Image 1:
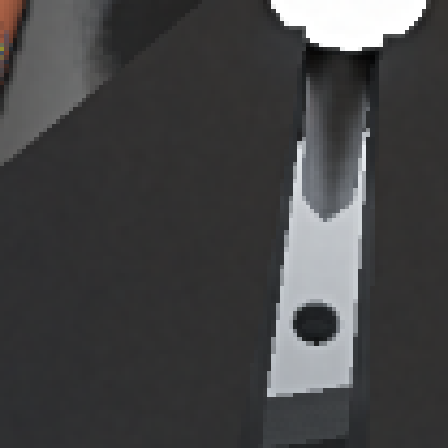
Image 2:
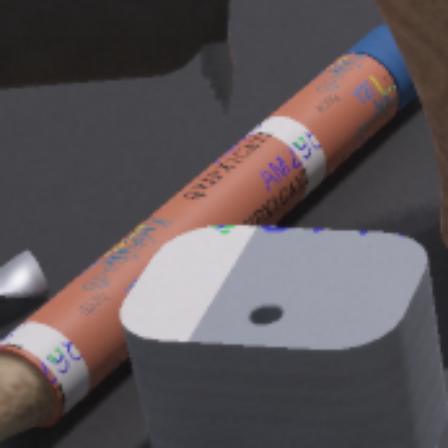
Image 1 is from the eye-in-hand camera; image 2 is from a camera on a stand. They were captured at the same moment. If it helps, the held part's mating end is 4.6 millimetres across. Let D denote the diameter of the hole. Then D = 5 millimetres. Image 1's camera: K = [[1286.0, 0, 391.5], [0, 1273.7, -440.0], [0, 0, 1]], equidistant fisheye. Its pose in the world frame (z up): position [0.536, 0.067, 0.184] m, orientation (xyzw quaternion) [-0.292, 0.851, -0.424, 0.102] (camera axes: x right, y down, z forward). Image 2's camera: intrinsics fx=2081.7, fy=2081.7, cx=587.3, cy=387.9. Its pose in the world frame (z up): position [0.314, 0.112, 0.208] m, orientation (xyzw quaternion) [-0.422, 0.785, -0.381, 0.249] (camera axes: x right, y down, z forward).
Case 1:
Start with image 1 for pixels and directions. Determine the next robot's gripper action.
It's lined up and straight, so push it straight in.
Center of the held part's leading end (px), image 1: [325, 217]
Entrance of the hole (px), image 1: [316, 323]
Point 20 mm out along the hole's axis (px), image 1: [321, 265]
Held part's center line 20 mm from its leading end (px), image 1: [334, 122]
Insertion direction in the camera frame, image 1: [-0.07, 0.78, 0.62]
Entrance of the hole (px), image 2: [265, 314]
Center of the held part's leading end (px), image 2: [226, 113]
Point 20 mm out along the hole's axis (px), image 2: [242, 196]
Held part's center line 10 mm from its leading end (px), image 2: [213, 47]
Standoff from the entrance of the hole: 33.1 mm
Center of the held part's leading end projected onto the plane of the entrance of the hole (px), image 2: [265, 314]
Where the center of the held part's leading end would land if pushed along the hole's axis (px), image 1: [316, 323]

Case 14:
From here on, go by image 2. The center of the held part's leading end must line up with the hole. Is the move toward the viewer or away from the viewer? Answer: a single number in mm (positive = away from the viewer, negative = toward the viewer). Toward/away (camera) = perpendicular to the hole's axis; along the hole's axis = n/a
0.0
